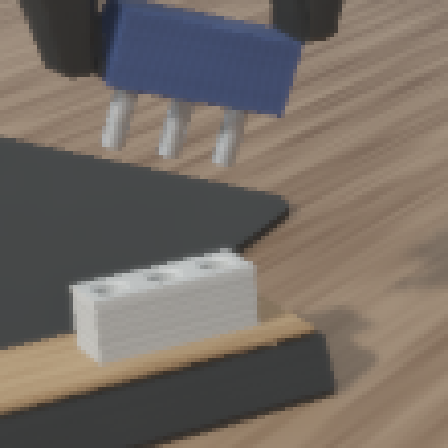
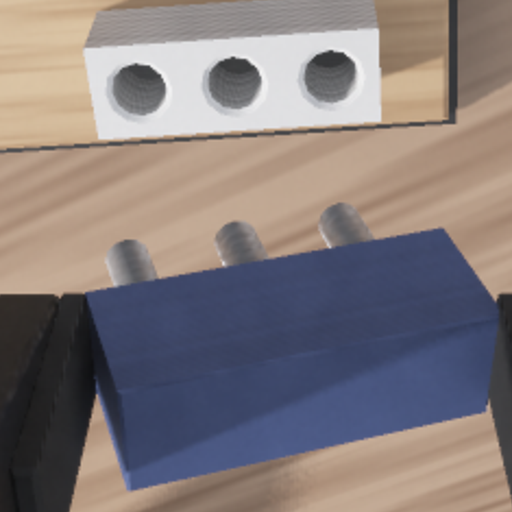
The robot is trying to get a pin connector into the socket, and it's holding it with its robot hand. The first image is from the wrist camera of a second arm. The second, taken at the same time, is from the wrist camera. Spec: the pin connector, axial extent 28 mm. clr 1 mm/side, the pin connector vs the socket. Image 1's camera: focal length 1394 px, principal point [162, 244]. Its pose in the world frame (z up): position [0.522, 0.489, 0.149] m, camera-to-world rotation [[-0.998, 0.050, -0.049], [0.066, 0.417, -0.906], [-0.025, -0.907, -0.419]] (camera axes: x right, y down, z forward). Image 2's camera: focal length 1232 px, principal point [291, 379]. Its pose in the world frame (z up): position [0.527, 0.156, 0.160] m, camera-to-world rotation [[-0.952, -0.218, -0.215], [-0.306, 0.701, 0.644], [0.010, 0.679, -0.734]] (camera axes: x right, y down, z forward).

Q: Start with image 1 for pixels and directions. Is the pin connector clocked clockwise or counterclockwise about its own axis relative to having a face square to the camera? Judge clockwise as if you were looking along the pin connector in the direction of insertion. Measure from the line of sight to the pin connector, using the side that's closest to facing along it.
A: Counterclockwise

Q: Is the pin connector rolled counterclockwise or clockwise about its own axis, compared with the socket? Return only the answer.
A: Clockwise

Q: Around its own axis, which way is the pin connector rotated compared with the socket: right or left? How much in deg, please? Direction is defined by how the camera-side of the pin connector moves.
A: 4 degrees left

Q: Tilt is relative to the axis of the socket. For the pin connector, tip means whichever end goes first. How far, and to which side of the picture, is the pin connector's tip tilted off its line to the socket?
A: 19° to the left

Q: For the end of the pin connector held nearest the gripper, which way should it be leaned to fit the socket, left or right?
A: left

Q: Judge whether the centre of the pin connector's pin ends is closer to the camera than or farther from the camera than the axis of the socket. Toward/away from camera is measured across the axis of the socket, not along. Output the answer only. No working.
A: Closer

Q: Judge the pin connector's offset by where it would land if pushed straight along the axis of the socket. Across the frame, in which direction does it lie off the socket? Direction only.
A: right

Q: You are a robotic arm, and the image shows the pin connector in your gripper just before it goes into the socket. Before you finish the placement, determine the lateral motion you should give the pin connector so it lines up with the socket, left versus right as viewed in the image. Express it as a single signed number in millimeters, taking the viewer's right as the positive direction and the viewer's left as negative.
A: -3.0 mm
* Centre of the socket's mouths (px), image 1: [163, 275]
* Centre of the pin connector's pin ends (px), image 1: [168, 154]
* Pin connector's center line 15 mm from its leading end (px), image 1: [188, 81]
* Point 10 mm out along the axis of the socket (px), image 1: [159, 229]
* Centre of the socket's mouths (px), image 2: [234, 85]
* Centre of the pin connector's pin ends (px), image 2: [235, 238]
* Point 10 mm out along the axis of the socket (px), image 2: [231, 118]
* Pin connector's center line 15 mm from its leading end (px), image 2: [276, 322]
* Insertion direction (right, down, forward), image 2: [0.00, -0.58, 0.81]
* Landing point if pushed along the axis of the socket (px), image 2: [242, 135]
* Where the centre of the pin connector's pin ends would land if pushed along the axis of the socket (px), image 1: [179, 283]

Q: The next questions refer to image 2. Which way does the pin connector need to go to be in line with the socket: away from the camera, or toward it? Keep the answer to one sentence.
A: It needs to go toward the camera.

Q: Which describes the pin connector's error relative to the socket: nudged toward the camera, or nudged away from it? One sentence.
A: It's nudged away from the camera.

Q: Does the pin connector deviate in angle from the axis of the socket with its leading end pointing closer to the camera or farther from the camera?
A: Closer

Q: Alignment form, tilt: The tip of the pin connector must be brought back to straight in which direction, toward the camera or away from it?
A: The tip must be brought back 5° away from the camera.
